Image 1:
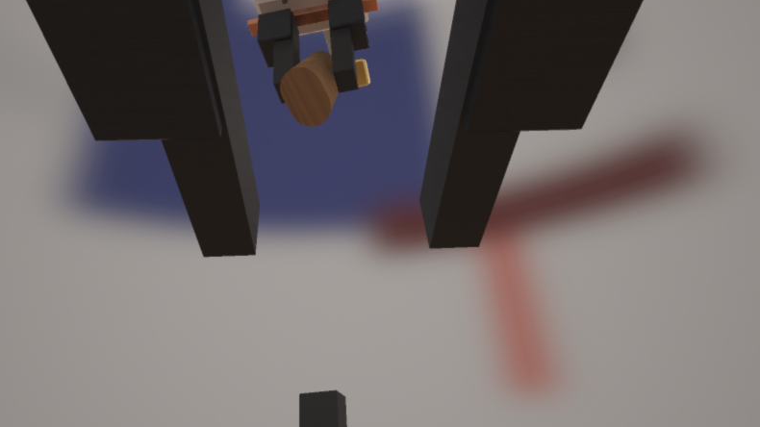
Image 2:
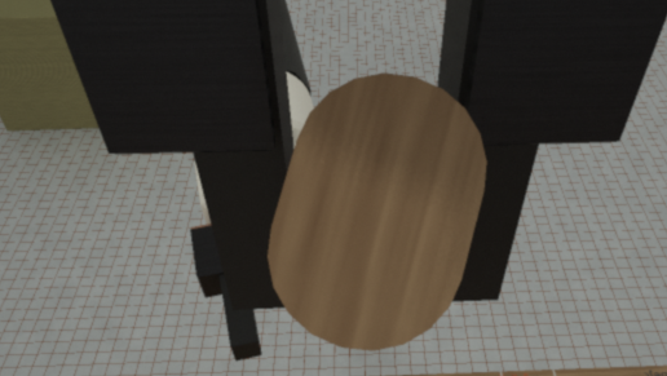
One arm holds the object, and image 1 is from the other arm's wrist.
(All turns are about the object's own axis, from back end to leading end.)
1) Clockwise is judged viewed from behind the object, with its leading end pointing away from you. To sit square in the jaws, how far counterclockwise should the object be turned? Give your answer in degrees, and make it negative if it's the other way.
+17
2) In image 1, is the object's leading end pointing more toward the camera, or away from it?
toward
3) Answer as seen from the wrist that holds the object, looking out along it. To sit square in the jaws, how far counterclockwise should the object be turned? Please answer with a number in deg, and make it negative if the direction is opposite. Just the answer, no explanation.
+17
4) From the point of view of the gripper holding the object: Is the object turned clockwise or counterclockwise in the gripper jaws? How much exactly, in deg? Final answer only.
17° clockwise
